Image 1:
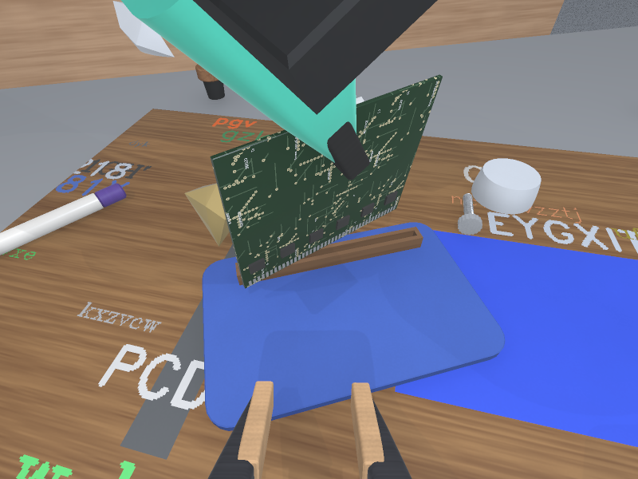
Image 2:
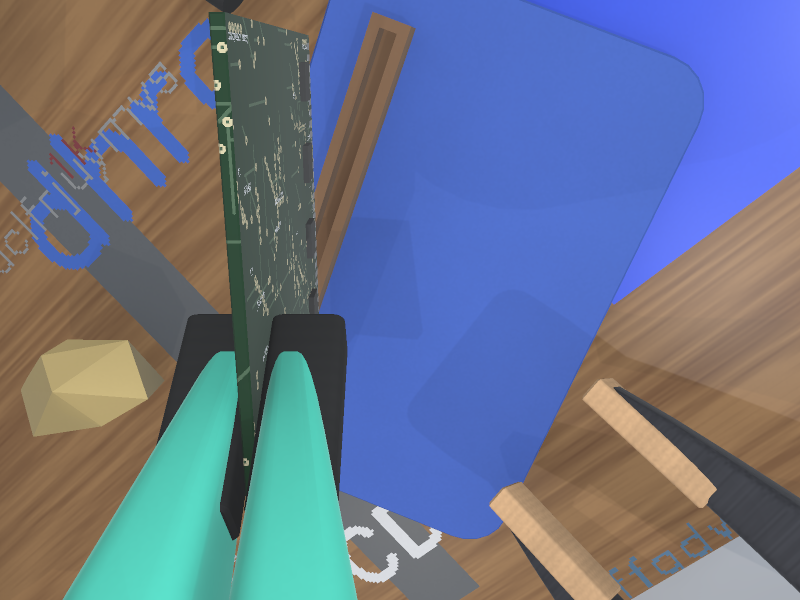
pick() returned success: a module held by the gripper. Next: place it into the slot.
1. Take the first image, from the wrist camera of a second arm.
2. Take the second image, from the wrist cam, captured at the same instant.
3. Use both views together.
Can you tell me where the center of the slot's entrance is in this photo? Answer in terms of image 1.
(331, 249)
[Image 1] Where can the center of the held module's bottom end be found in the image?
(327, 243)
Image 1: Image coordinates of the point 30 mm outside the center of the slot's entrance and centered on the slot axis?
(332, 201)
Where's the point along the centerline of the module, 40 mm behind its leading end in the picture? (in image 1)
(334, 180)
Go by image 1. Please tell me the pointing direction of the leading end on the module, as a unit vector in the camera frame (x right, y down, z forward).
[-0.05, 0.59, 0.80]
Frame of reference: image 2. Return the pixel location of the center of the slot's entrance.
(320, 235)
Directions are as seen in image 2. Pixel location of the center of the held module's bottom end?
(313, 253)
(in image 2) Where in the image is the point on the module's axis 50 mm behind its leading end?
(272, 343)
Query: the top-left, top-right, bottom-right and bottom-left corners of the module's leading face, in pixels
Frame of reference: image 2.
(300, 46), (309, 46), (323, 428), (316, 428)
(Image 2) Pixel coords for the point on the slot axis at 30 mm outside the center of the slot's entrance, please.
(277, 271)
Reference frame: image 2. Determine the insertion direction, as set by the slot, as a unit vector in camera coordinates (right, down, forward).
[0.14, -0.30, 0.94]
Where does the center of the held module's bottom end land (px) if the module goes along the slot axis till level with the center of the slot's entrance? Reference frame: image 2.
(319, 247)
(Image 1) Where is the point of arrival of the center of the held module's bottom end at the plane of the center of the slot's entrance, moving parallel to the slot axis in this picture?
(327, 251)
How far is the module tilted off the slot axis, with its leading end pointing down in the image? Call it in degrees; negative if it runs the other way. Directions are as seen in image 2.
-1
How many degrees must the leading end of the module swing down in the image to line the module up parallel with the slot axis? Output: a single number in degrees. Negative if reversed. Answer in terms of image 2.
1
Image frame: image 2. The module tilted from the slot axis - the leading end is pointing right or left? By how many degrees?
left, 8 degrees
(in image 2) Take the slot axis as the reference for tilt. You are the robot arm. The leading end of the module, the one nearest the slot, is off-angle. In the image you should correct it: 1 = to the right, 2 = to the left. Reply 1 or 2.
1
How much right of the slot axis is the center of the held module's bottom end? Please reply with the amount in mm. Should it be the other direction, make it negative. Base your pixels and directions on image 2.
-0.2
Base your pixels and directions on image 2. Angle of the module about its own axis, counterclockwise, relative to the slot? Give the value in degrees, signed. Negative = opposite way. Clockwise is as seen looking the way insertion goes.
20
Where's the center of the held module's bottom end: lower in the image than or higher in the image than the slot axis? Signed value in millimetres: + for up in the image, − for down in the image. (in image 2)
-2.6
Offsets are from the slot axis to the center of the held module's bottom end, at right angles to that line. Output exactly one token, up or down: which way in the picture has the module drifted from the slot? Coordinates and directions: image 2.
down
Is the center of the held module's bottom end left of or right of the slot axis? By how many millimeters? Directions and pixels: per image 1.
left, 2.3 mm
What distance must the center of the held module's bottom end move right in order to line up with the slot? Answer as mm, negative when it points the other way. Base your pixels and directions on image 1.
2.3
